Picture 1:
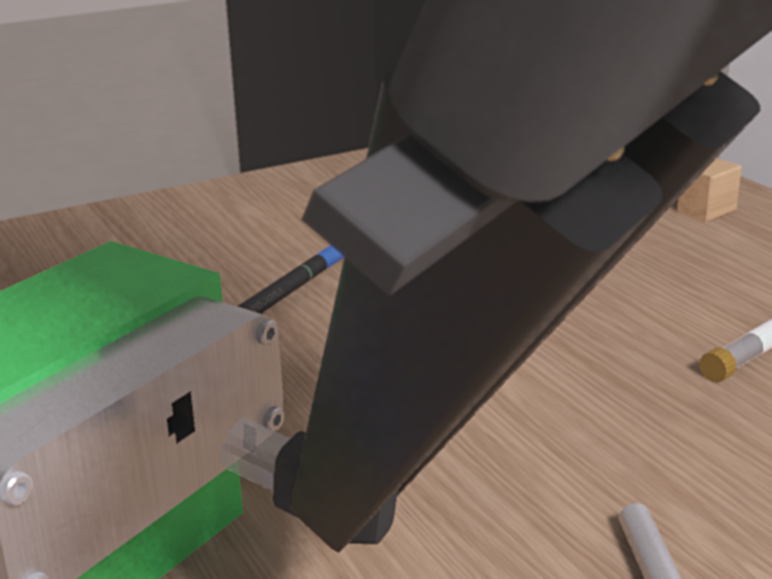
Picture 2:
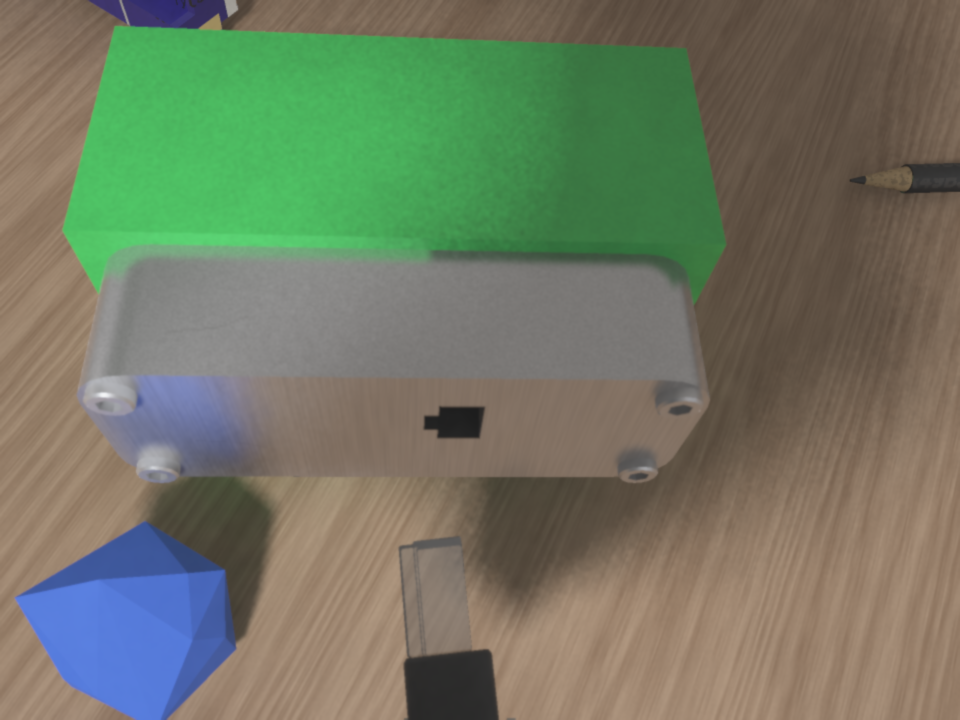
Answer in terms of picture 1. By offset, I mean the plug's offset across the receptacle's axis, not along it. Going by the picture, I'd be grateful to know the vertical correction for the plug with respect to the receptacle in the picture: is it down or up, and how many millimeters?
Up, 1.1 mm

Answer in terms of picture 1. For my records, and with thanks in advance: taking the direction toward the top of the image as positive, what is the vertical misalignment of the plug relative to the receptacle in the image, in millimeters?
-1.1 mm

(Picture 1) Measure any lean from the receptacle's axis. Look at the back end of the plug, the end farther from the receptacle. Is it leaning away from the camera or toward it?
Away

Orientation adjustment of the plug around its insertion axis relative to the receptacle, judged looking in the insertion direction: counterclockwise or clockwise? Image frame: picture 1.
clockwise

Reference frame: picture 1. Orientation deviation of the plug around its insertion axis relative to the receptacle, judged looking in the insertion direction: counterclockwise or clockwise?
counterclockwise

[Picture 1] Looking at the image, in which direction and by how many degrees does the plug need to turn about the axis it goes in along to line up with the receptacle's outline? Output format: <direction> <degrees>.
clockwise 4

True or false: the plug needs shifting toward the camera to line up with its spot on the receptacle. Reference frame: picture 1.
False

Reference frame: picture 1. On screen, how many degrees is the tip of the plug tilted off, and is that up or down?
4°, up

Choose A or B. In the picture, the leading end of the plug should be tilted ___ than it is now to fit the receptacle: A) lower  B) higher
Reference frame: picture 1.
A
